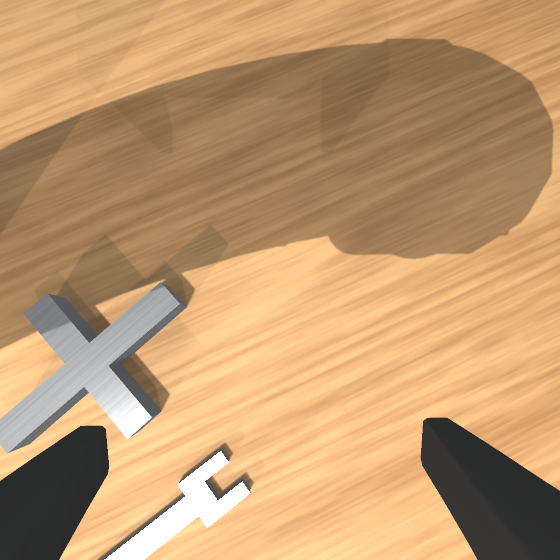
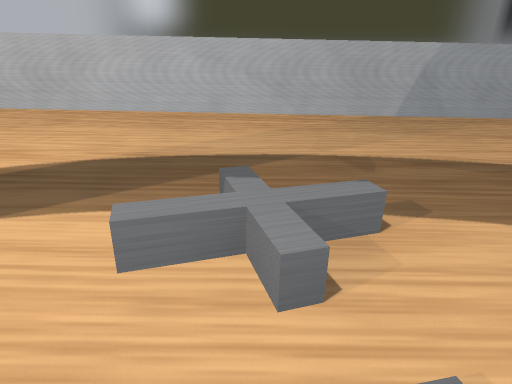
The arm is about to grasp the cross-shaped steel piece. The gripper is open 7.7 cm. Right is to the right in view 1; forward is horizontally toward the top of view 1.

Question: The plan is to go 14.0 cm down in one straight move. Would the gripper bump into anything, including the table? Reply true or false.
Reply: false
